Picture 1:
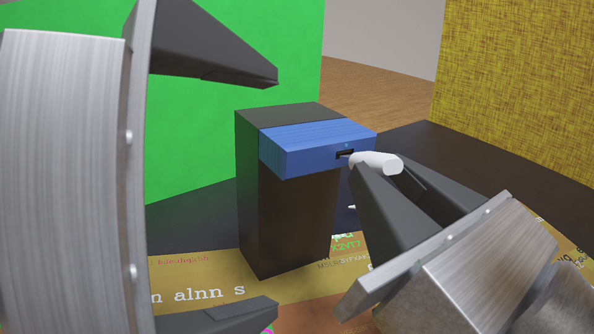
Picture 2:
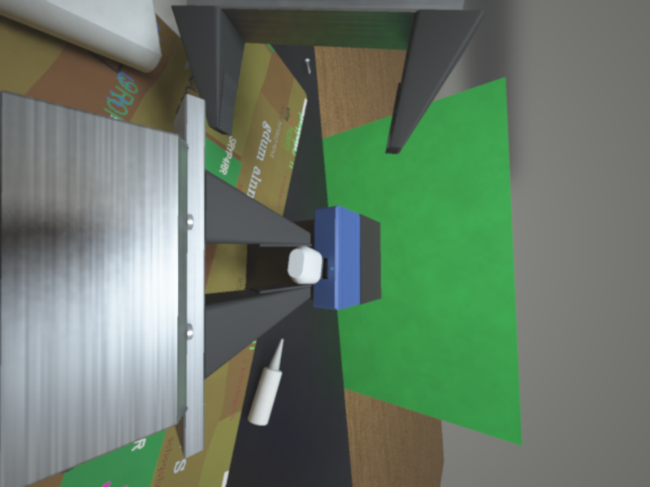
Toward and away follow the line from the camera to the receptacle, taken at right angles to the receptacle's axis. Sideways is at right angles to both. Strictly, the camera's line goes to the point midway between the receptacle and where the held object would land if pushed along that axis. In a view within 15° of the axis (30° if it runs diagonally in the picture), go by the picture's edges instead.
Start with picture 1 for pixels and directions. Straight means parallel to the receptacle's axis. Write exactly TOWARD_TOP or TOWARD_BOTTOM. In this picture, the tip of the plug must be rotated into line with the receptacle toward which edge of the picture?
TOWARD_TOP
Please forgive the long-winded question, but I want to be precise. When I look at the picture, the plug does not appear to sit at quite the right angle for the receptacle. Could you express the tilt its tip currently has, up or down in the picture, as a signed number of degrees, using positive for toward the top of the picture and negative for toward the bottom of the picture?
-13°
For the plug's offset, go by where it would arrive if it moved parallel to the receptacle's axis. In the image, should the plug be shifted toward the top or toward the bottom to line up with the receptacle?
Toward the top
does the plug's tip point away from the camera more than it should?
yes
